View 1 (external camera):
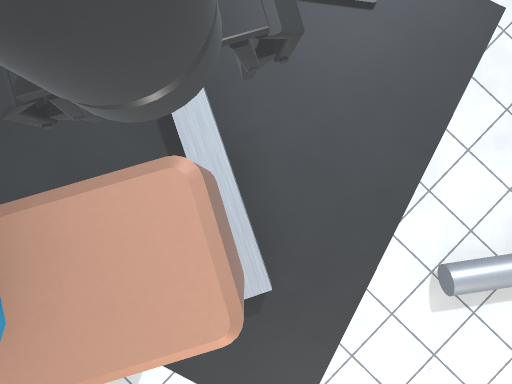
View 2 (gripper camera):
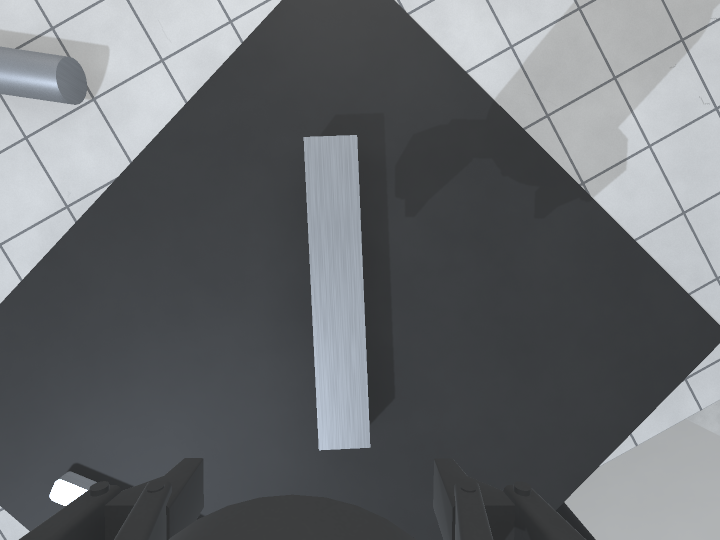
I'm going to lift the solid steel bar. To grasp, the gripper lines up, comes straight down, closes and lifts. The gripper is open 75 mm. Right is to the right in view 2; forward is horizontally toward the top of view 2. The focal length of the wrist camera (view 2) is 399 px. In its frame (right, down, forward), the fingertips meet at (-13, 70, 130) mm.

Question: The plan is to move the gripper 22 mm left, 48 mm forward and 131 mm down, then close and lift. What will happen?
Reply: A finger hits the solid steel bar on the way in.

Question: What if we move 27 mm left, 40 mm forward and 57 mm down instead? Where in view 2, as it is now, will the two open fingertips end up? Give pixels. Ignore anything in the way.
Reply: (189, 329) and (352, 330)

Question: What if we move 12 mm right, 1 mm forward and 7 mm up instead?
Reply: (236, 491) and (477, 491)
